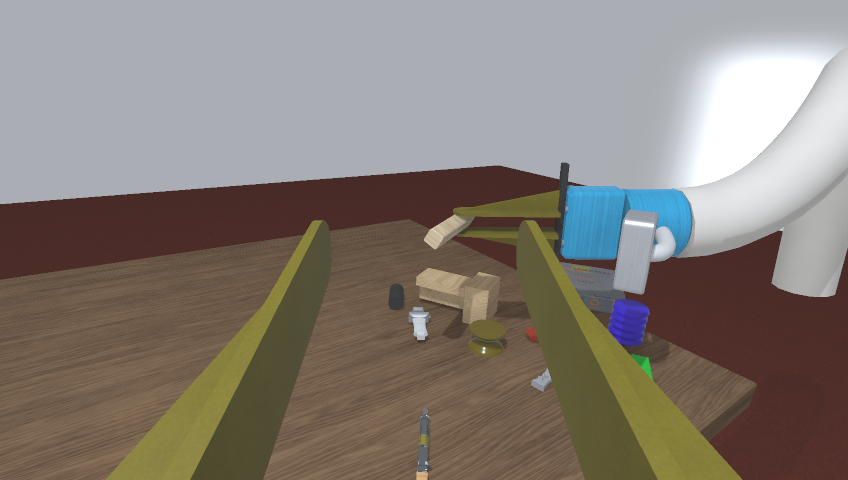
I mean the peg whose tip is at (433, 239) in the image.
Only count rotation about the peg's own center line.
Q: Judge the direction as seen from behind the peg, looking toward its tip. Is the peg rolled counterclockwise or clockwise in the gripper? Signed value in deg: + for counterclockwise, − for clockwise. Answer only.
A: 31

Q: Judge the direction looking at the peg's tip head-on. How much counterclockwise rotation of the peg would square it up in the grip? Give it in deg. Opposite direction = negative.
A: 31

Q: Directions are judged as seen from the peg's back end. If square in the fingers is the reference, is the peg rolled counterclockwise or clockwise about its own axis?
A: Counterclockwise

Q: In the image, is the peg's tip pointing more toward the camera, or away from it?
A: Toward
